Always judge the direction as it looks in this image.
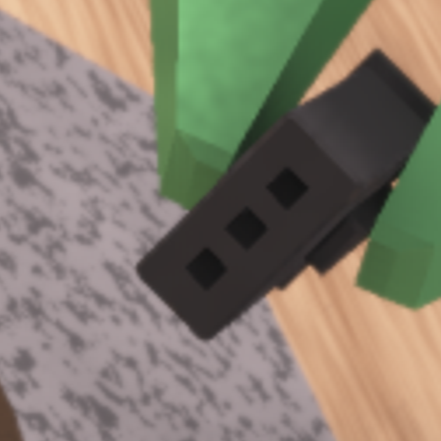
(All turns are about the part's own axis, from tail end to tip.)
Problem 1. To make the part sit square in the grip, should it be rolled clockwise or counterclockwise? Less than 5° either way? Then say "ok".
counterclockwise
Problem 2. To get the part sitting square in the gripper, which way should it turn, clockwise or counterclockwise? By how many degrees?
counterclockwise, 22°
